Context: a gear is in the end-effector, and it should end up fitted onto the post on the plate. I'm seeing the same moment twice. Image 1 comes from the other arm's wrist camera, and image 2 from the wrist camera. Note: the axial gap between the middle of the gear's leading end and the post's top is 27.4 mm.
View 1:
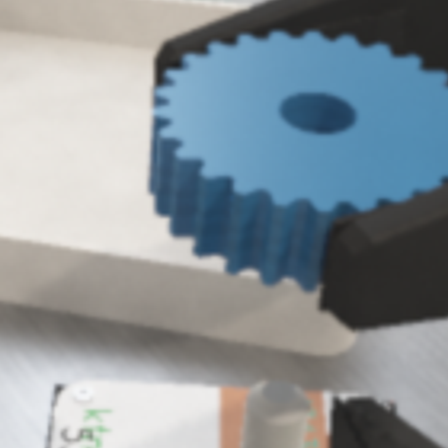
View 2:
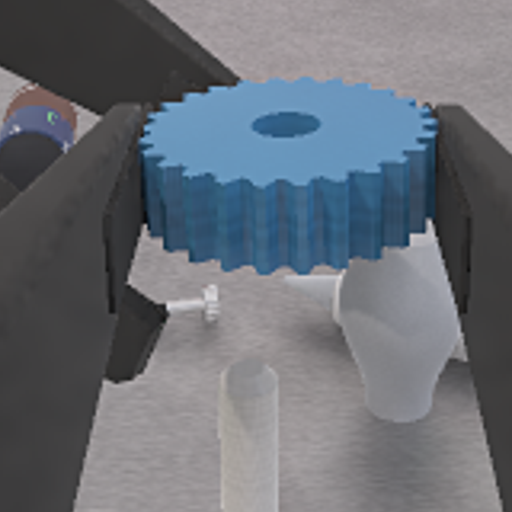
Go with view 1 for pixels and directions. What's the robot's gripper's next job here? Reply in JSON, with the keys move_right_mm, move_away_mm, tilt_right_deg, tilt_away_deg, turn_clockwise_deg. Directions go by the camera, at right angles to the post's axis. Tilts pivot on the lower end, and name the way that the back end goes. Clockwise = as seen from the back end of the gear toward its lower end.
{"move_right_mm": 0.4, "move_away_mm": -6.9, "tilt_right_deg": -1, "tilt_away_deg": 2, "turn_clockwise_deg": 0}

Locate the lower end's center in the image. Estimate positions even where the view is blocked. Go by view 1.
(304, 191)

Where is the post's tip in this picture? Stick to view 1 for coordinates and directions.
(279, 391)

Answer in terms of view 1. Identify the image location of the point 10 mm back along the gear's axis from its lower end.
(316, 121)

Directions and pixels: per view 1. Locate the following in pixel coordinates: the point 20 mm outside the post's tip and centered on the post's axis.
(296, 273)

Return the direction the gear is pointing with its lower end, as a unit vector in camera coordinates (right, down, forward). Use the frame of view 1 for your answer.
[-0.02, 0.73, 0.69]

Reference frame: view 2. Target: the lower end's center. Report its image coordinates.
(289, 203)

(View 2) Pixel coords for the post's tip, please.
(248, 367)

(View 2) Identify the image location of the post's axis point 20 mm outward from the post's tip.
(246, 241)

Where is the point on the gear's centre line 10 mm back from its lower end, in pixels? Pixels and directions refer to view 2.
(286, 132)

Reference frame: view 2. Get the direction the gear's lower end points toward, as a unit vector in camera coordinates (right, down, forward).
[0.04, 0.95, 0.30]

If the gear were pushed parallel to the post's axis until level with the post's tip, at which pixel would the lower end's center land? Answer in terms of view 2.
(289, 382)

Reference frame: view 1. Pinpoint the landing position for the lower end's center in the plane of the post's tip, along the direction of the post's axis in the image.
(281, 358)

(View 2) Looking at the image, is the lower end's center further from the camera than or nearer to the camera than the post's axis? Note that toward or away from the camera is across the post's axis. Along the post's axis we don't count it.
nearer

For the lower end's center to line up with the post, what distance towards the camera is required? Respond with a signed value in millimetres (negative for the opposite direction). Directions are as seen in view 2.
-3.8
